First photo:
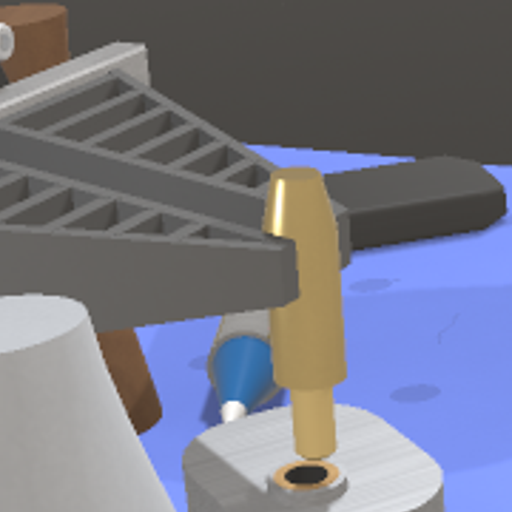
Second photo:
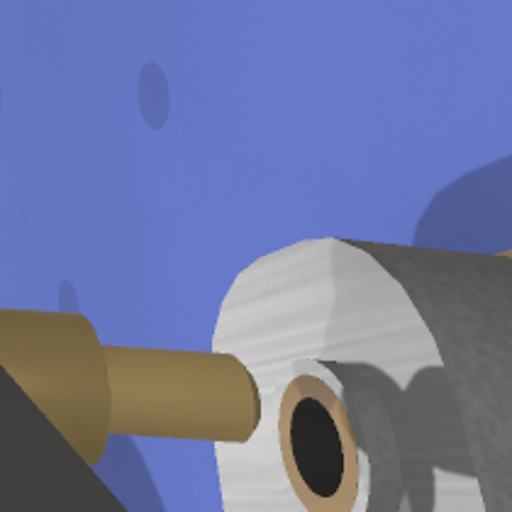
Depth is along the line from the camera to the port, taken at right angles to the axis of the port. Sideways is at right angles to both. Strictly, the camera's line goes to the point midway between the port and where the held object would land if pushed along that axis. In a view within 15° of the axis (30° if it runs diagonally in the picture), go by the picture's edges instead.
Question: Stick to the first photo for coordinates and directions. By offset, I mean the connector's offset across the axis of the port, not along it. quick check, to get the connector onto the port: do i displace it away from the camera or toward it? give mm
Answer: away from the camera, 2.1 mm
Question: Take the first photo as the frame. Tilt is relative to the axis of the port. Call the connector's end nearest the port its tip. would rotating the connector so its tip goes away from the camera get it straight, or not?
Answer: yes
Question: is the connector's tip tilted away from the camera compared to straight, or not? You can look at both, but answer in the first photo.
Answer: no
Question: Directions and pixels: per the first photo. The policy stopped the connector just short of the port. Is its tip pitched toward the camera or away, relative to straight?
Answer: Its tip is pitched toward the camera.
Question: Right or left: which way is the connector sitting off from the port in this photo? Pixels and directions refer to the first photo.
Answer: right
